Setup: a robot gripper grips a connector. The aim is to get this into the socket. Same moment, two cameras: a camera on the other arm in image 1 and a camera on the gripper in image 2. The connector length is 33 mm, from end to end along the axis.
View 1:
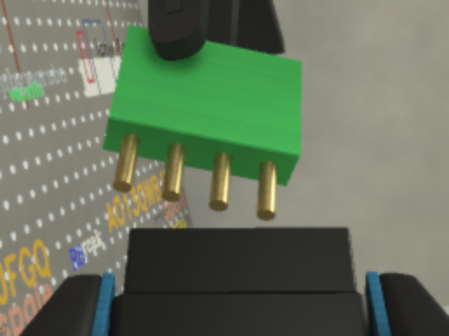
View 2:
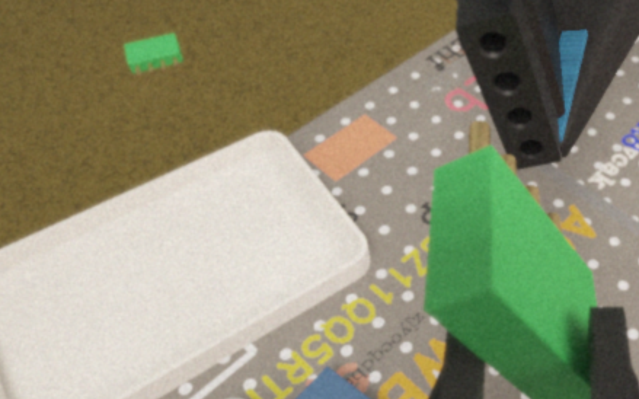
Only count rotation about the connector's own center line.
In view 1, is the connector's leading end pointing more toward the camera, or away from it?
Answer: Toward
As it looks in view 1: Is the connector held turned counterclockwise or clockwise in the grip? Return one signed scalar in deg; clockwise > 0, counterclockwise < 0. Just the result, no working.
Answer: 28
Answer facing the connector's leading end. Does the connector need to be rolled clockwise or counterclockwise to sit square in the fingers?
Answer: Counterclockwise
